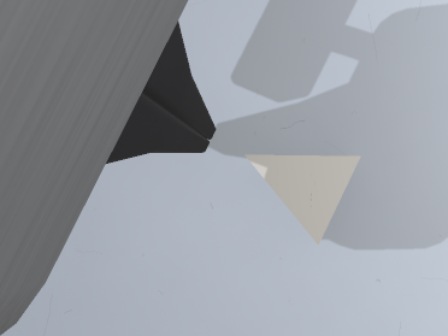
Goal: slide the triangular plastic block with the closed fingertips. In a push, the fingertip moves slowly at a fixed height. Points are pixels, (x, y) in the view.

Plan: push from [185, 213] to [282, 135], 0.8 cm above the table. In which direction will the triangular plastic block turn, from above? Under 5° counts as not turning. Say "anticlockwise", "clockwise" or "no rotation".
clockwise
